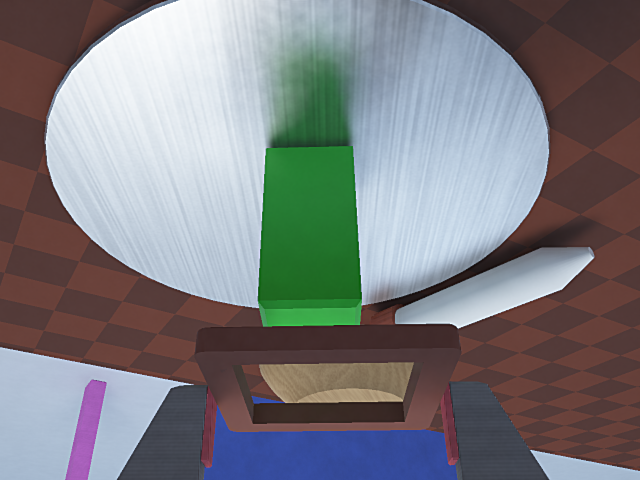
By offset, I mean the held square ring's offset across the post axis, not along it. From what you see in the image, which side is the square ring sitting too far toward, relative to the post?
The right
